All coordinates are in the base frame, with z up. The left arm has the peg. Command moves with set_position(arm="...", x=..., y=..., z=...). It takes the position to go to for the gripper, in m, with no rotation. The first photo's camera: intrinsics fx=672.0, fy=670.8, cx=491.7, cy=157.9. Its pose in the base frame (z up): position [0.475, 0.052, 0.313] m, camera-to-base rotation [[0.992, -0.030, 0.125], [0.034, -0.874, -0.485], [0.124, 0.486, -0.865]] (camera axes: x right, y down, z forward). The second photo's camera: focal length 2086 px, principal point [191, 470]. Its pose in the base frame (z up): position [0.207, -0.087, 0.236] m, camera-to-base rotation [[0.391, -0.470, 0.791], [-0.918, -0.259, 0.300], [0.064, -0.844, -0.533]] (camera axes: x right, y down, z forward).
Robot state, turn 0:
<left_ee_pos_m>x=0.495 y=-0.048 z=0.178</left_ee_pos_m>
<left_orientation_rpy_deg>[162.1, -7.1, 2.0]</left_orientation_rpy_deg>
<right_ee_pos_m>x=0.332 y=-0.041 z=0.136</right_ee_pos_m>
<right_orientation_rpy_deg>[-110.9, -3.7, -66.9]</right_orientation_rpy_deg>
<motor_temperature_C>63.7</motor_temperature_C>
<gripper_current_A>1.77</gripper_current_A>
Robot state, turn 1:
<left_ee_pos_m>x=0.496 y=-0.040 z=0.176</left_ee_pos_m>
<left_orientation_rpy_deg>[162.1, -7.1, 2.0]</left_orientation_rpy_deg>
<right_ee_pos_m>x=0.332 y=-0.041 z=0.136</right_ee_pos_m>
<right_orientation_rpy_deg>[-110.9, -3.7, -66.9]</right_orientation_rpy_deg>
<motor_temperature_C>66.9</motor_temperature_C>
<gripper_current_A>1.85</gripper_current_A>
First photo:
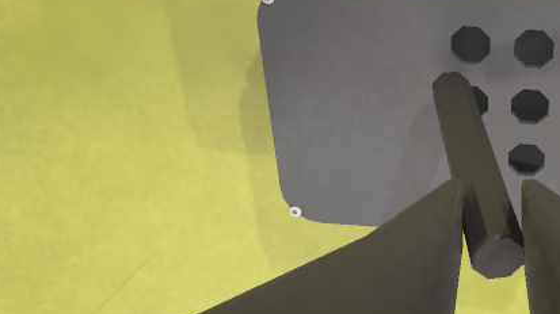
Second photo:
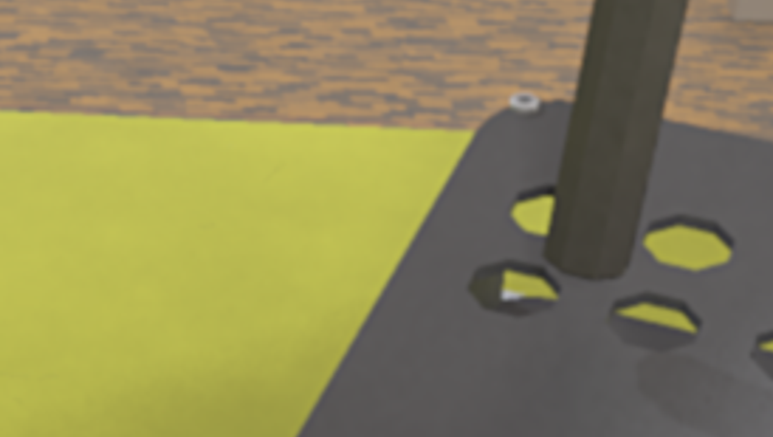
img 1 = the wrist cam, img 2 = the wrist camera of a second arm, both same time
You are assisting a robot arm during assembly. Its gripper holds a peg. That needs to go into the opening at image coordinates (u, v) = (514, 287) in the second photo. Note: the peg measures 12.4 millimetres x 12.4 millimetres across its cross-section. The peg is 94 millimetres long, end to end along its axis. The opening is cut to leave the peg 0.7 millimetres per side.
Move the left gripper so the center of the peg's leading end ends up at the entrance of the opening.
set_position(arm="left", x=0.504, y=-0.028, z=0.166)
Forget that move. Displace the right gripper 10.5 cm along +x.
set_position(arm="right", x=0.437, y=-0.041, z=0.136)
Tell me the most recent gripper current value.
1.85 A
